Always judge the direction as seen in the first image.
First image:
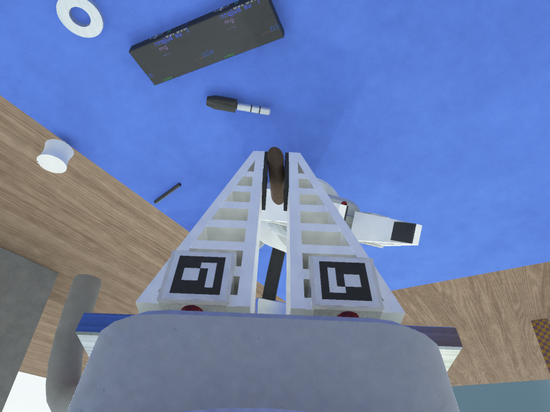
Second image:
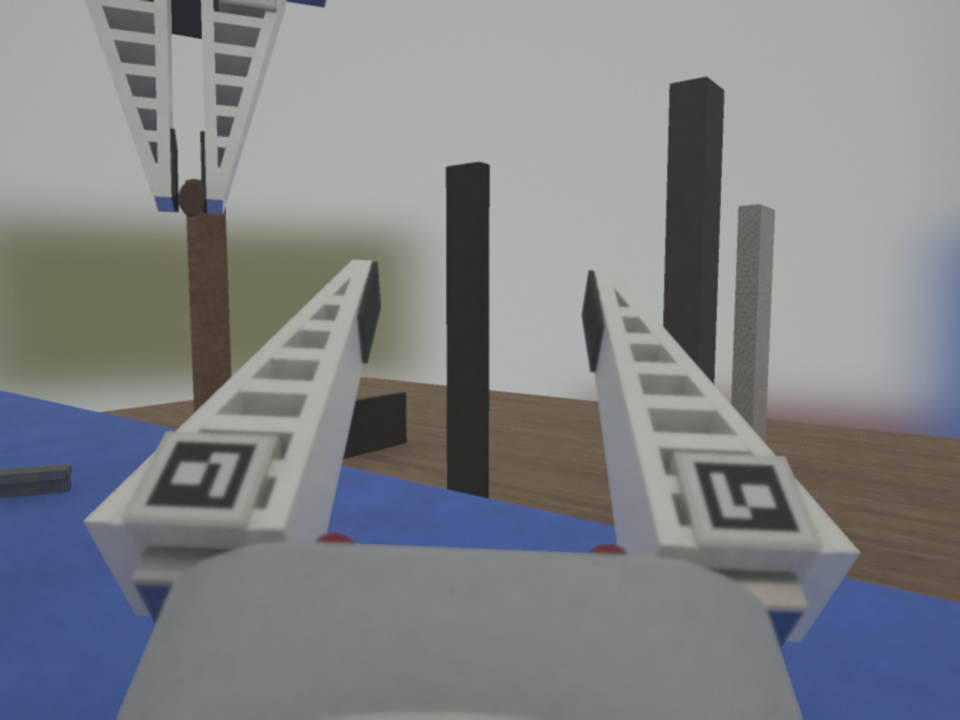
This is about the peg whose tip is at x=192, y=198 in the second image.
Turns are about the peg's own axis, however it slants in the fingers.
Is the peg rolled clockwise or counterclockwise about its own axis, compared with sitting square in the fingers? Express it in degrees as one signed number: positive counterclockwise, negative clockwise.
11
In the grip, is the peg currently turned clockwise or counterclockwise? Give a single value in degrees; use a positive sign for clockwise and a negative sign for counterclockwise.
-11
